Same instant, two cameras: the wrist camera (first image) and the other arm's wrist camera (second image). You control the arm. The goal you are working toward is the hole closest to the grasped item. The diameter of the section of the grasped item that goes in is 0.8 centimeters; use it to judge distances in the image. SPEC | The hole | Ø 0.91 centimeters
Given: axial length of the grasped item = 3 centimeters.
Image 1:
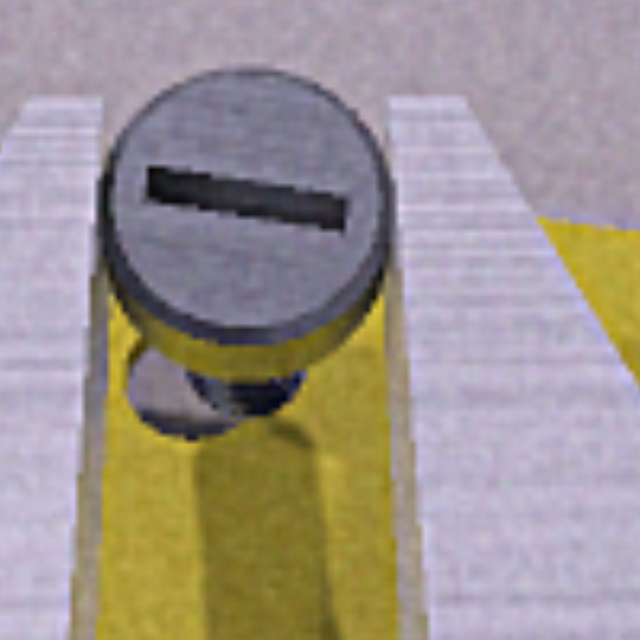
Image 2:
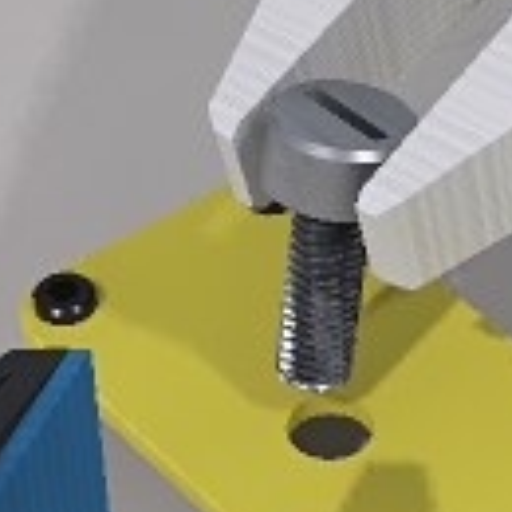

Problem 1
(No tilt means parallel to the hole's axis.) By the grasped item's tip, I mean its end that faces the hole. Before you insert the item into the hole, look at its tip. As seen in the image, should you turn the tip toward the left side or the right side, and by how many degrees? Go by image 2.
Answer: The right side, 7 degrees
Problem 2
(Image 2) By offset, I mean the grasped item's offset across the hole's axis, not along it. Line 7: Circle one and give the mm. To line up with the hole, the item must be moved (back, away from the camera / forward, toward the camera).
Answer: Forward, toward the camera, 3.4 mm
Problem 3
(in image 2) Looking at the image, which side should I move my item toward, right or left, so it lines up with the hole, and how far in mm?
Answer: Right, 1.7 mm
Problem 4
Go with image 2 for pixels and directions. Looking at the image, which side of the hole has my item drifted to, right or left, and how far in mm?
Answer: Left, 1.7 mm
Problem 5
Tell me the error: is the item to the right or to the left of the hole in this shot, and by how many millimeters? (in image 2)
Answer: To the left, 1.7 millimeters
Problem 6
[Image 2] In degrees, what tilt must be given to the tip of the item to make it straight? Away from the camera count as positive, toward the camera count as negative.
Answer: +9°
